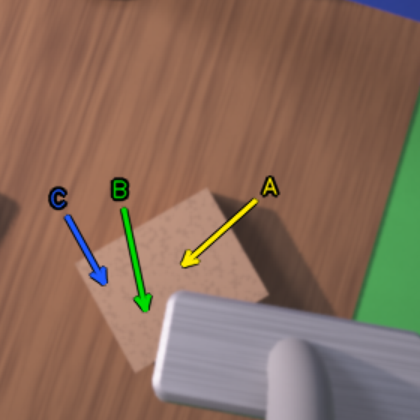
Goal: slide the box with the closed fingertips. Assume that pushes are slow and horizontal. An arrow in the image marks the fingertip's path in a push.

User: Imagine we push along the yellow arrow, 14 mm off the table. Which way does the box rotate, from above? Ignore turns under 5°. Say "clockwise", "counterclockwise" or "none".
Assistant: none
